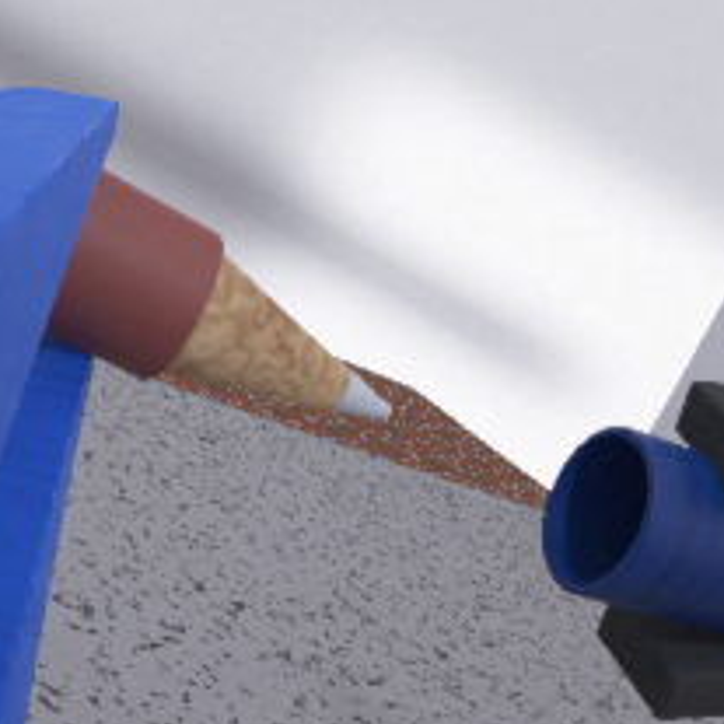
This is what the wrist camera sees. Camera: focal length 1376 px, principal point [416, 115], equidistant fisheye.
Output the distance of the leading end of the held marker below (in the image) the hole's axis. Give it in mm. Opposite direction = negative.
-2.5

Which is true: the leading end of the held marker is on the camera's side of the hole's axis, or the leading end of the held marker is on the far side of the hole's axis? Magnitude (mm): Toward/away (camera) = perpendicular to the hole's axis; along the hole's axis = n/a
0.8 mm to the camera's side

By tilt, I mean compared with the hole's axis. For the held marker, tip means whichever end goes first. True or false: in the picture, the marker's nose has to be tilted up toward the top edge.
True

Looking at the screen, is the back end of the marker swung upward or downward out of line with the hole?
upward

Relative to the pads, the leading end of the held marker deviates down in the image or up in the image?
Down

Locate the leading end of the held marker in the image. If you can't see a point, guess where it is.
[386, 414]

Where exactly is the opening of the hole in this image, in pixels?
[595, 508]

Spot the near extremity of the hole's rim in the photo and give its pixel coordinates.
[641, 523]

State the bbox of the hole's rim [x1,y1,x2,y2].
[546, 435, 648, 583]

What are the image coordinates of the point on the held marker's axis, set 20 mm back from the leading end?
[220, 328]

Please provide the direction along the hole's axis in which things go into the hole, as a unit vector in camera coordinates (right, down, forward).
[0.83, 0.39, 0.41]

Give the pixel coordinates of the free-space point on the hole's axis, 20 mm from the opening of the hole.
[450, 461]

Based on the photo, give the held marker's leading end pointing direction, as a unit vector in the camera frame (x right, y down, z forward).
[0.79, 0.49, 0.37]

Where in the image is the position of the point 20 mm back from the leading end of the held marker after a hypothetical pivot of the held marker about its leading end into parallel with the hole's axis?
[211, 350]

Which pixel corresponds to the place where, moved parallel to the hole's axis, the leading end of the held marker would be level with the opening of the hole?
[606, 488]

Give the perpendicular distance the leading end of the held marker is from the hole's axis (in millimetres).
2.7
